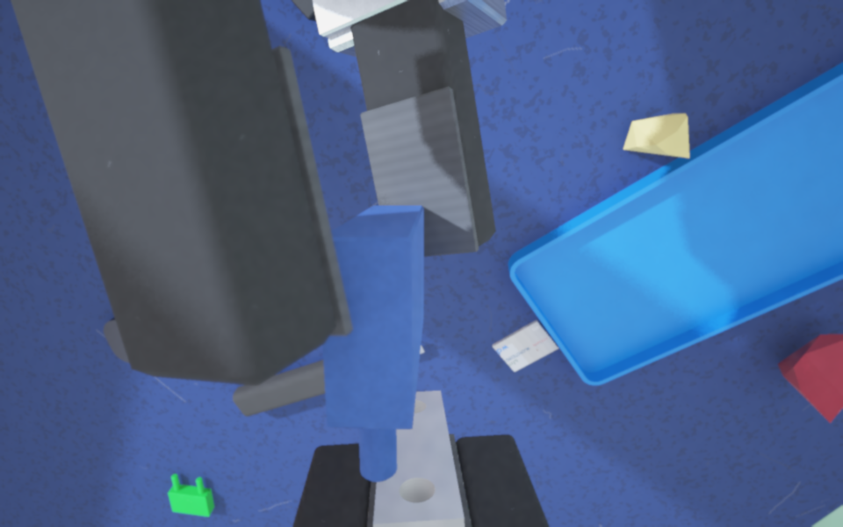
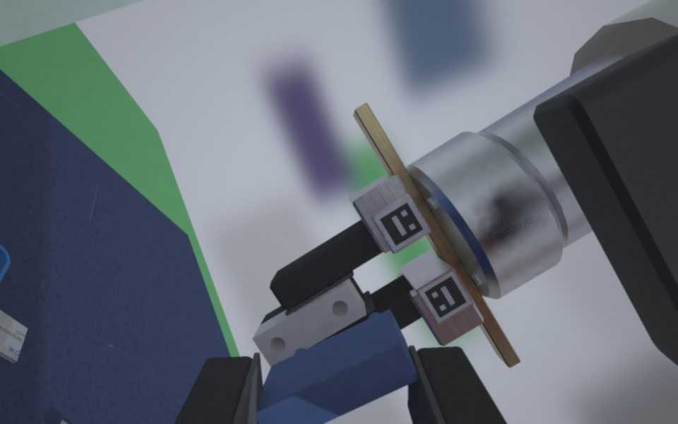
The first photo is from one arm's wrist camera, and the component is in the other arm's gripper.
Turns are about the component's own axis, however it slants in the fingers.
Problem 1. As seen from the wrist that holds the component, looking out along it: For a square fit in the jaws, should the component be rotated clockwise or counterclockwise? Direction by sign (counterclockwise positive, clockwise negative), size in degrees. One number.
-25
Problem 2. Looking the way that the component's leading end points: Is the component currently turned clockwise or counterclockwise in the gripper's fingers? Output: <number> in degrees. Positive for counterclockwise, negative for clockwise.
25
